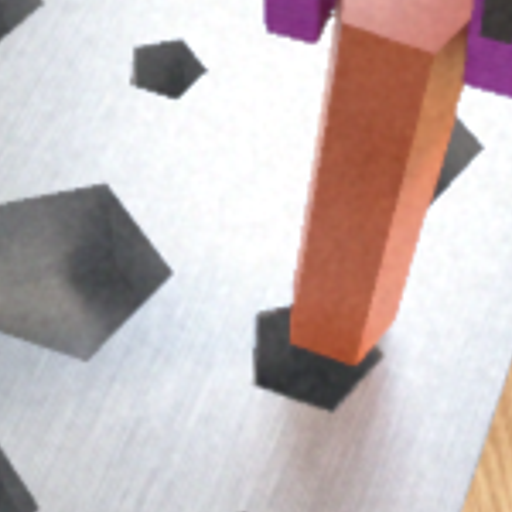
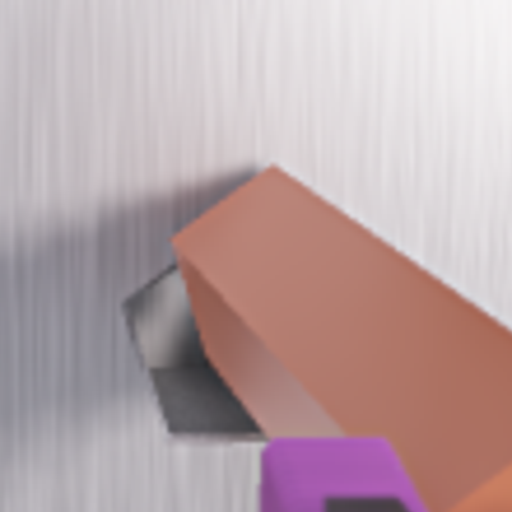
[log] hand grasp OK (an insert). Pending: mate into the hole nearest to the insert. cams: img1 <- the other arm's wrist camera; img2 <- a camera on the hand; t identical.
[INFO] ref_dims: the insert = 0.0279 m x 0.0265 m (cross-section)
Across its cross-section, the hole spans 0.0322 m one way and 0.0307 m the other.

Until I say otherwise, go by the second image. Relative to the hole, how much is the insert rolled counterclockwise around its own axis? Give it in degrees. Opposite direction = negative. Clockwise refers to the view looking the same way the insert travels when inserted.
0.0
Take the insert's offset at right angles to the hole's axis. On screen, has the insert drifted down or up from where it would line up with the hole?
Up
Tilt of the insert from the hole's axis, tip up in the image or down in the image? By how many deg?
0.6° up
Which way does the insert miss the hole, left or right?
right
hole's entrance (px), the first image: (312, 351)
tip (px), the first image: (338, 316)
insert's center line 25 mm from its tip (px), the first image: (349, 261)
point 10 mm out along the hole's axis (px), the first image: (314, 330)
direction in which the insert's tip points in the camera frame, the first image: [-0.08, 0.41, 0.91]
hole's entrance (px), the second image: (243, 341)
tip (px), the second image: (270, 269)
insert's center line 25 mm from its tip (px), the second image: (316, 313)
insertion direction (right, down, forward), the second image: [-0.06, -0.23, 0.97]
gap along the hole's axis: 2.7 mm
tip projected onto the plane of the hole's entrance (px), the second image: (266, 265)
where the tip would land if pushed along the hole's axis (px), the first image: (337, 321)
